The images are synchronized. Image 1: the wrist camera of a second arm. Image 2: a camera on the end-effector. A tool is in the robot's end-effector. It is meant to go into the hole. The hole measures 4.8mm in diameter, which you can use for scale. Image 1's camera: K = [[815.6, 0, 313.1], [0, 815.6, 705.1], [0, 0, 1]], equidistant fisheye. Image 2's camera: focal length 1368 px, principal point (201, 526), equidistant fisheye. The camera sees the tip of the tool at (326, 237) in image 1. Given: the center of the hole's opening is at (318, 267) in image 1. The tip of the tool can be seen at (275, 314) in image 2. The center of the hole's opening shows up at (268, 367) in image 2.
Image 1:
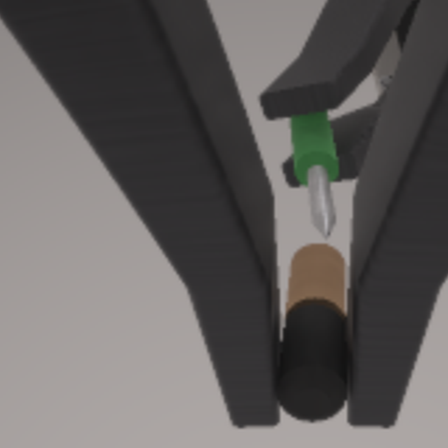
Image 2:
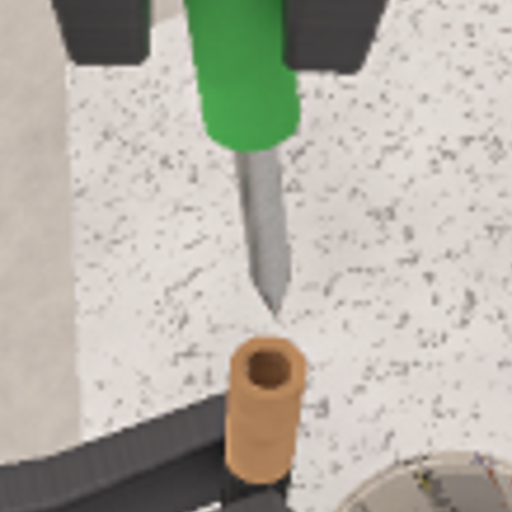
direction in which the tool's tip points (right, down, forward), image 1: [0.06, 0.89, -0.45]
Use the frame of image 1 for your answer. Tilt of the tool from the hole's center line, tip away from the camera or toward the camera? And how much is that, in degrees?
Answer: away, 7°
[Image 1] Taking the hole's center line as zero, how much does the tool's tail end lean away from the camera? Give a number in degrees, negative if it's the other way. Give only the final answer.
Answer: -7
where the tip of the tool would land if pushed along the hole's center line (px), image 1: (325, 265)
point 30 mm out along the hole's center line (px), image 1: (321, 198)
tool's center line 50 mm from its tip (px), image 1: (309, 124)
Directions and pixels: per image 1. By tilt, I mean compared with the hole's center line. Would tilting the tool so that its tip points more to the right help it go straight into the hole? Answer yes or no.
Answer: no
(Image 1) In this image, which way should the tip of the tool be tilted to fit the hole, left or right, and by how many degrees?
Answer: Left, 5 degrees
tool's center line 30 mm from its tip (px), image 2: (247, 84)
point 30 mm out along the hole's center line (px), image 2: (288, 175)
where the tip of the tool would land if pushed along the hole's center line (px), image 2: (268, 376)
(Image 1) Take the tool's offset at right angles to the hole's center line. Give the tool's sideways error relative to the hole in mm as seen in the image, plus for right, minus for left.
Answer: +1 mm
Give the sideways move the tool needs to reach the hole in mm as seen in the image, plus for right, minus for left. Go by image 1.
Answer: -1 mm
